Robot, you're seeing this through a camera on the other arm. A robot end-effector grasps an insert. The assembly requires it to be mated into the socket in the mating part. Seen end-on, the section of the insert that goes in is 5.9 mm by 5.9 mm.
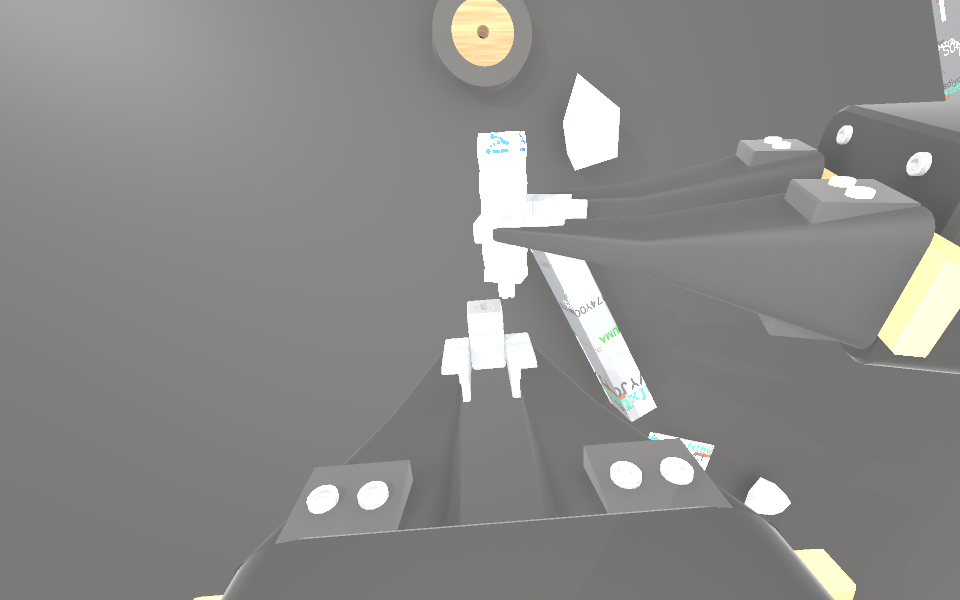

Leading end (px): (507, 296)
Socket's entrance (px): (484, 306)
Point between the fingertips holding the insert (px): (486, 216)
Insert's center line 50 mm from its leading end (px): (502, 154)
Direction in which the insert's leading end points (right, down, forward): [0.05, 0.93, 0.36]
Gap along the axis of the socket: 2.4 mm
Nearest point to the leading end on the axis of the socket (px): (483, 300)
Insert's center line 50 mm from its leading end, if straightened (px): (498, 155)
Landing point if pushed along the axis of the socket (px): (507, 301)

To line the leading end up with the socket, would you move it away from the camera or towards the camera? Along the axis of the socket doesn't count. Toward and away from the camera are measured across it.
Towards

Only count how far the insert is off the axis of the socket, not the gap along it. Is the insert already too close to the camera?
No

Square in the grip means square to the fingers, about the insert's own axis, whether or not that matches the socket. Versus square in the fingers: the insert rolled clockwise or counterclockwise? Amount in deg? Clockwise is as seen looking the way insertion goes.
Hard to tell from this view: probably between 28° clockwise and 2° counterclockwise. A closer look or another angle would help.

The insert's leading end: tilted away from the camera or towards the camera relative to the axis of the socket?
Towards

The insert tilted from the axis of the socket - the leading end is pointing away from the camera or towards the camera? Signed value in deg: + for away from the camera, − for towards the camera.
-2

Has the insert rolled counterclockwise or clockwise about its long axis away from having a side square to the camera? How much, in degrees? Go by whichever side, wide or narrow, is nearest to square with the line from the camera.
Can't tell exactly from this view: probably between 36° clockwise and 6° clockwise. I'd look again from closer, or from another side.

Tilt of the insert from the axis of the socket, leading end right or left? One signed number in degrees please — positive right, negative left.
-2

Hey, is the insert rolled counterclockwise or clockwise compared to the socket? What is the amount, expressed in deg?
Unclear from this view: somewhere between 47° clockwise and 17° clockwise. A closer look or another angle would help.
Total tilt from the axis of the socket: 2°
